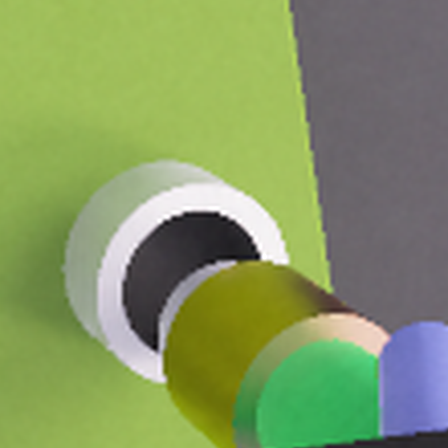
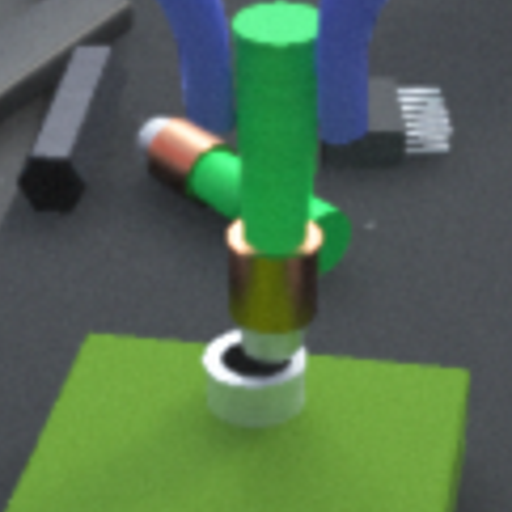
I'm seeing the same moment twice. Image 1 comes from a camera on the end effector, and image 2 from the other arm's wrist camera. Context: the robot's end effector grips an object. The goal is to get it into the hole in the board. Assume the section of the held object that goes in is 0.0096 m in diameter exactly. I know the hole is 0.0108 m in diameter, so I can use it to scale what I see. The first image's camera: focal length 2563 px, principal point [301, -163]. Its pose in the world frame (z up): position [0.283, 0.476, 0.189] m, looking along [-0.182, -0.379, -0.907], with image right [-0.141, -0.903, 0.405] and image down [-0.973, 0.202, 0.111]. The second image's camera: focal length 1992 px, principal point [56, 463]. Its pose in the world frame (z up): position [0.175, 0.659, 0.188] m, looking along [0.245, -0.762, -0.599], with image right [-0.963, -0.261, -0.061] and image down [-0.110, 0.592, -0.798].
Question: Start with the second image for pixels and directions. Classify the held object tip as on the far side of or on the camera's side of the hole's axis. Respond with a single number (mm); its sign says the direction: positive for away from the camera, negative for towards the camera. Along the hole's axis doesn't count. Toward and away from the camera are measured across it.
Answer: 0.0
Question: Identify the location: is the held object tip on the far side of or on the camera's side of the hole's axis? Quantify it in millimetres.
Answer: 0.0 mm
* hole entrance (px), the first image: [193, 284]
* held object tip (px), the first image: [215, 322]
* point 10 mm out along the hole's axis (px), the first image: [248, 324]
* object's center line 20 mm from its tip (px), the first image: [333, 417]
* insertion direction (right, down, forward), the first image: [-0.41, -0.11, 0.91]
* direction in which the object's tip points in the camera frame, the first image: [-0.41, -0.13, 0.90]
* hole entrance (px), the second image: [255, 358]
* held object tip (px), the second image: [271, 345]
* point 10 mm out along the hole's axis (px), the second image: [255, 300]
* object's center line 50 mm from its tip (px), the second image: [280, 26]
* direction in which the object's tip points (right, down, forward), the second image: [0.04, 0.79, 0.61]
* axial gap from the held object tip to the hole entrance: 2.1 mm
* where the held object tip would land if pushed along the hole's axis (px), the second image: [271, 358]
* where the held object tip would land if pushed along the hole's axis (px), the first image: [203, 314]
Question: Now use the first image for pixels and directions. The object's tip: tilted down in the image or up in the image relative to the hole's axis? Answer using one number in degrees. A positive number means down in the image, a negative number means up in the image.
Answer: -1
